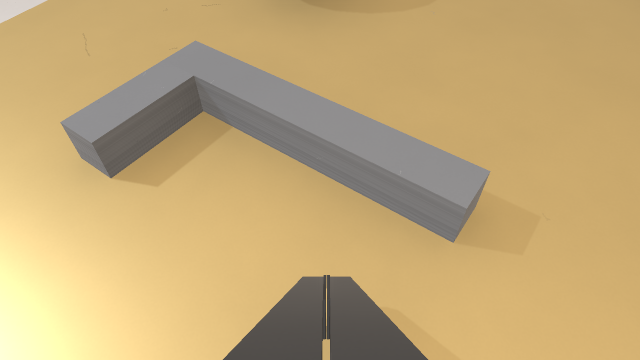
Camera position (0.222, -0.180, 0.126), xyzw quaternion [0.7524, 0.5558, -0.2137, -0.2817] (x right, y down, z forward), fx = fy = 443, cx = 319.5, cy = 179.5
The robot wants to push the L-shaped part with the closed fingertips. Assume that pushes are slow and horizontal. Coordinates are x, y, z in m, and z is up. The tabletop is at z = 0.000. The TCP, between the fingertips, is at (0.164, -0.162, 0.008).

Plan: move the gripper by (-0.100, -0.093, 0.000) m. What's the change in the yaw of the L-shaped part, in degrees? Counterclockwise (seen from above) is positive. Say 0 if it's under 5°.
0

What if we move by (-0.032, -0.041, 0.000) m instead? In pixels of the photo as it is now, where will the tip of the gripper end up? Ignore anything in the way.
(172, 237)
